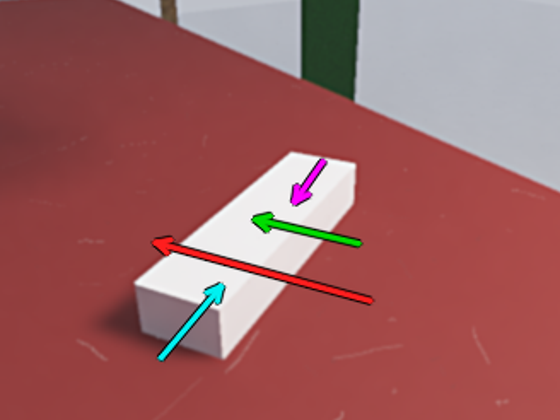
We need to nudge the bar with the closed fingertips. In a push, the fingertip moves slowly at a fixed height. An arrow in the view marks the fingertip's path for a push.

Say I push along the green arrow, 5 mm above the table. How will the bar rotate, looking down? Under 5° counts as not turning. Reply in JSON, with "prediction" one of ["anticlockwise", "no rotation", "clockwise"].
{"prediction": "anticlockwise"}
